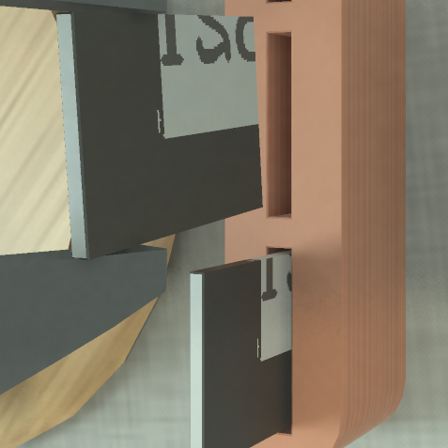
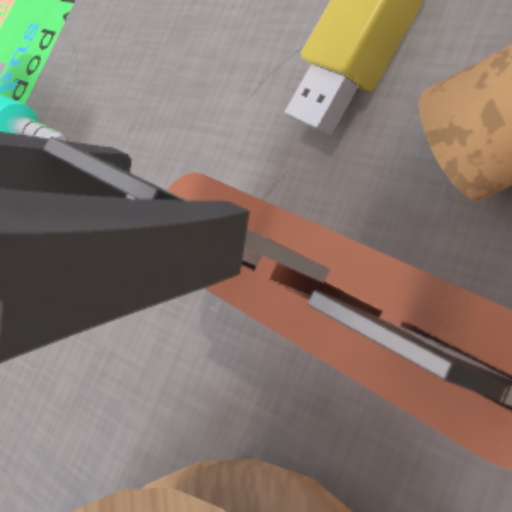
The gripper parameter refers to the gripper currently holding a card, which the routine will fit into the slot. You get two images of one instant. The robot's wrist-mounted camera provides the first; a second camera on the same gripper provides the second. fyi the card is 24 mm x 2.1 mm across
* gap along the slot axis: 11.8 mm
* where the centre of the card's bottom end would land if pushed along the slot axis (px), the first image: (298, 114)
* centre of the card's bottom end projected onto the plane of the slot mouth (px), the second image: (324, 272)
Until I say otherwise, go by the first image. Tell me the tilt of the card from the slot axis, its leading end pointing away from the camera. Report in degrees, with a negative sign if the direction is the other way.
0
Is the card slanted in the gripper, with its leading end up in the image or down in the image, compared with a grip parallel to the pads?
up
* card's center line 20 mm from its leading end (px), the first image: (150, 126)
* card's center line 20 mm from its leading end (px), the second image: (172, 202)
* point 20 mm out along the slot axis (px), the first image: (192, 123)
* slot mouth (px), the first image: (279, 124)
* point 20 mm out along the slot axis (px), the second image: (227, 252)
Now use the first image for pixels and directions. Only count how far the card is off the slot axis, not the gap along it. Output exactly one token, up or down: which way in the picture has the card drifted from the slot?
up
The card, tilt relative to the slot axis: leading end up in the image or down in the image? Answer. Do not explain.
up
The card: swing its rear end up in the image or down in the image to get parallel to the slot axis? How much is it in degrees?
5° up
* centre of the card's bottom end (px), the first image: (251, 112)
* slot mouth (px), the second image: (321, 293)
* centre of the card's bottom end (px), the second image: (272, 248)
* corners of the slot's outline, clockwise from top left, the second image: (278, 258), (381, 310), (370, 333), (268, 278)
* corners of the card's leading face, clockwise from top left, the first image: (239, 17), (254, 16), (263, 206), (249, 206)
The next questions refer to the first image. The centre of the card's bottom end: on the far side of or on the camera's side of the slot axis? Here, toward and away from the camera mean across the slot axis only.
camera's side
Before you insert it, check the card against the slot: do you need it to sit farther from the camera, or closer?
Farther
